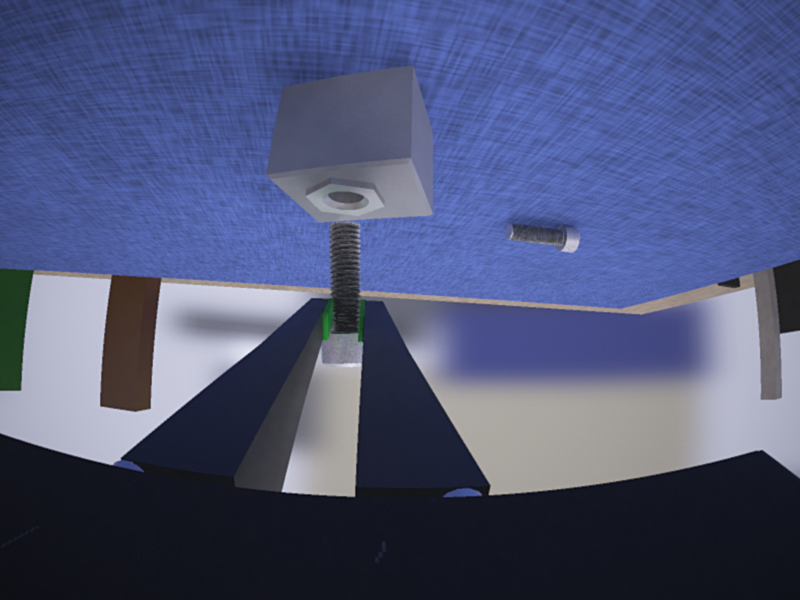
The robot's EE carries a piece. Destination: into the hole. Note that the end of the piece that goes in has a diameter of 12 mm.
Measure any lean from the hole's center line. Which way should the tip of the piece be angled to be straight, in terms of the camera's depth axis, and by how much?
Away from the camera, 5°
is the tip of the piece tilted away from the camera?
no
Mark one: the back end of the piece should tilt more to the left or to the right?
left
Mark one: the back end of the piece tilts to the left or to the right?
right
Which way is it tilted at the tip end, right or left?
left
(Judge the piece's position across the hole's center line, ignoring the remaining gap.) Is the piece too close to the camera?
No.
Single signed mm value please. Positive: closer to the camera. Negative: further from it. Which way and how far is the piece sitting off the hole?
-4.7
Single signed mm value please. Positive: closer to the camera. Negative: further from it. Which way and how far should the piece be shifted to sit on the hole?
4.7
